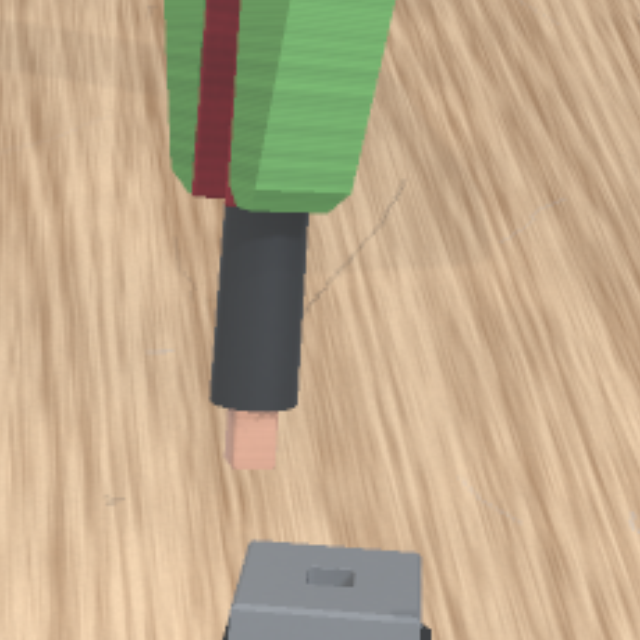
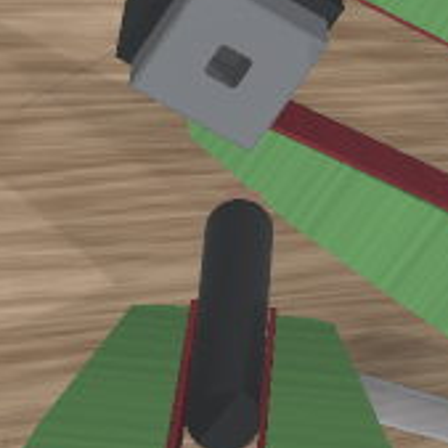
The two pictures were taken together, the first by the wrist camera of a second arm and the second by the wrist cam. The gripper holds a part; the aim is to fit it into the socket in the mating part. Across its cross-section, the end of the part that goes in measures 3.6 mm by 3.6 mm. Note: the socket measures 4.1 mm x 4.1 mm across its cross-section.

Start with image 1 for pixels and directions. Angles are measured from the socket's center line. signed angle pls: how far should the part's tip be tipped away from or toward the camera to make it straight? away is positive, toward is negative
+2°
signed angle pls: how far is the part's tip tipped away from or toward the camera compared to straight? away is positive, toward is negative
-2°
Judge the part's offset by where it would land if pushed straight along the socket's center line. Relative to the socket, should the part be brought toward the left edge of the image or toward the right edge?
It should be brought toward the right edge.
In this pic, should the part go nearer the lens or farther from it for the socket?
Farther
